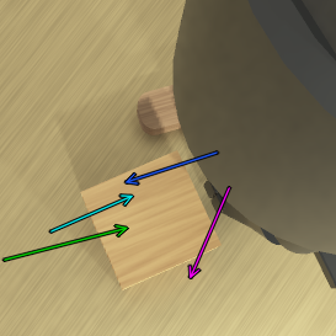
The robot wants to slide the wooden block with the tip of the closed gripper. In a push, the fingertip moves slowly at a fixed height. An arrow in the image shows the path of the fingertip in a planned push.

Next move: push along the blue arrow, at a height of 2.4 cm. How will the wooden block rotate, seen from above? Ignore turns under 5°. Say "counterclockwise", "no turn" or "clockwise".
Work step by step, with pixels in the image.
The push goes from (217, 152) to (126, 181).
In the image, it goes mostly left.
The center of mass is at (148, 224).
The push's line passes above the center of mass.
Pushing left, above the center of mass, turns it counterclockwise.
Answer: counterclockwise
